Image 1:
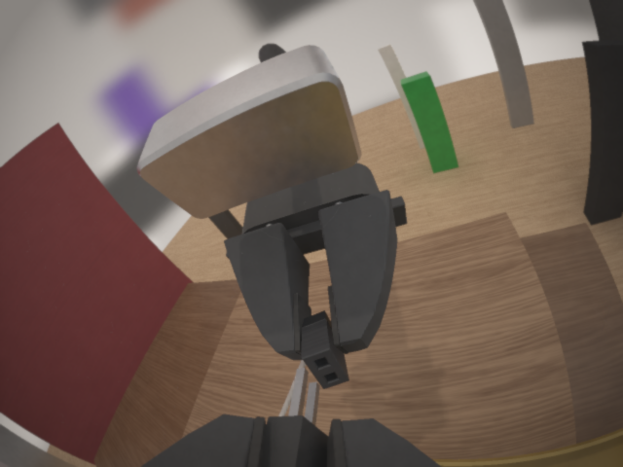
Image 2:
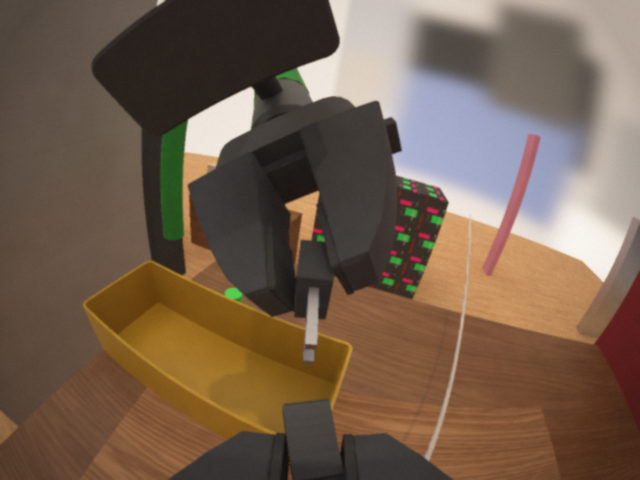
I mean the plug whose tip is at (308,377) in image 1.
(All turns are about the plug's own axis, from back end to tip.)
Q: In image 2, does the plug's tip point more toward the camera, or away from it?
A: toward
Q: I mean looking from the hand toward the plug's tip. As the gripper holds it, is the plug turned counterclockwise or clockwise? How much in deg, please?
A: 27.1° counterclockwise
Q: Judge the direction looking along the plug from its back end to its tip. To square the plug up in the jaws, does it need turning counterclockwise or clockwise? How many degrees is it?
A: 27.1° clockwise
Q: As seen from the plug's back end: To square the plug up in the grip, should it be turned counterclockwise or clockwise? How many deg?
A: 27.1° clockwise
